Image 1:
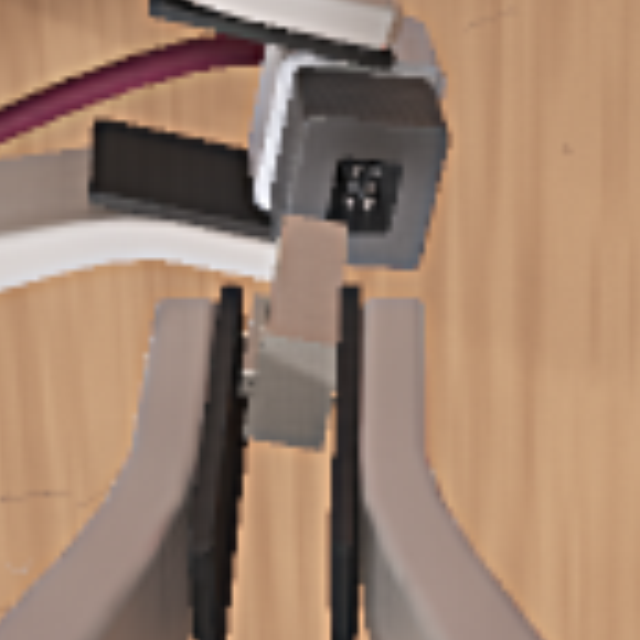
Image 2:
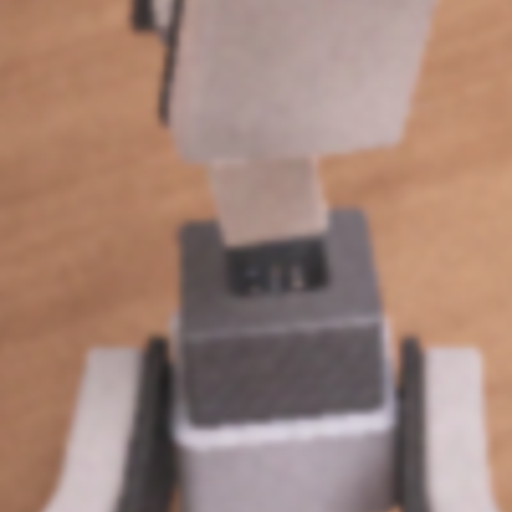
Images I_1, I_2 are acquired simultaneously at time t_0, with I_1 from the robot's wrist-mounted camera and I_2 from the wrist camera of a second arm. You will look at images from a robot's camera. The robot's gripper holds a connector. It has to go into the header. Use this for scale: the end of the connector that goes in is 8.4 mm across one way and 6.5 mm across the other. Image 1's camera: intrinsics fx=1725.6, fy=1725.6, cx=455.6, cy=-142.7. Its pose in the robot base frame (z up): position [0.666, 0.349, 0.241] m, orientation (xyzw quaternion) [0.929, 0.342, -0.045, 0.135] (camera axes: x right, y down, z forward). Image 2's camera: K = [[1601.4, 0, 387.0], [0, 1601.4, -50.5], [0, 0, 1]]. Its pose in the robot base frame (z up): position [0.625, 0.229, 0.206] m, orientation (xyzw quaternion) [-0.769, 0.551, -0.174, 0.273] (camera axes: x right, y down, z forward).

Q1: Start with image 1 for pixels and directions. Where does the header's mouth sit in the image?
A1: [363, 197]
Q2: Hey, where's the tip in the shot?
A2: [309, 256]
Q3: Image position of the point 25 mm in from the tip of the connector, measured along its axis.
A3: [293, 388]
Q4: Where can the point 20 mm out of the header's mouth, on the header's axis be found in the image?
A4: [391, 310]
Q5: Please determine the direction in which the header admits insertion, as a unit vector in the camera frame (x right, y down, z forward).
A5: [-0.18, -0.37, 0.91]
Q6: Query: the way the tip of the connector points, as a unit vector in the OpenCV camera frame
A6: [-0.03, -0.22, 0.97]
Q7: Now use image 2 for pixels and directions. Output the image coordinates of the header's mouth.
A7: [277, 266]
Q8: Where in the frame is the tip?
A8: [273, 210]
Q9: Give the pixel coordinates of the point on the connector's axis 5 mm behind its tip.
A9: [264, 171]
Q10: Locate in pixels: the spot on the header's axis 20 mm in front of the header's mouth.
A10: [269, 86]
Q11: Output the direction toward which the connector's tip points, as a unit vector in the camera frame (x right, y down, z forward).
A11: [0.10, 0.75, 0.66]
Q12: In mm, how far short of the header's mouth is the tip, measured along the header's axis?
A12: 12.4 mm
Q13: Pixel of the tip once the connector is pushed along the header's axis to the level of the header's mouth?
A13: [279, 322]
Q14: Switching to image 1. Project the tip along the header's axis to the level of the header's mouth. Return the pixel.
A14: [297, 188]
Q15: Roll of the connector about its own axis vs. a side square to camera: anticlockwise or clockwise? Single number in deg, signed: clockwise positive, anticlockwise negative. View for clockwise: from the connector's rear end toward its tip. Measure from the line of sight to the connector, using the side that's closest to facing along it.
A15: 4.4
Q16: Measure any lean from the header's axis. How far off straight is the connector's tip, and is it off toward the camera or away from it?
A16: 10.3°, away from the camera
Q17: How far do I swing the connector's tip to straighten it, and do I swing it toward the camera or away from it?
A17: 10.3°, toward the camera
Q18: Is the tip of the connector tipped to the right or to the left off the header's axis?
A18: Right
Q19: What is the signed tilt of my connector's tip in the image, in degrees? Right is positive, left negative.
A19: 7.2°
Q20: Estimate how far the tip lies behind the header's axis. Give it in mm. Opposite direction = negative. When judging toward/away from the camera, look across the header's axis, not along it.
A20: -2.9
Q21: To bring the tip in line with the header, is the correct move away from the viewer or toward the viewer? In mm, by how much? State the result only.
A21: Away, 2.9 mm
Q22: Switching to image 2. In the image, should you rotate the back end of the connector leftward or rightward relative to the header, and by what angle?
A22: Rightward, 6.6°
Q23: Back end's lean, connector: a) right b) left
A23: b
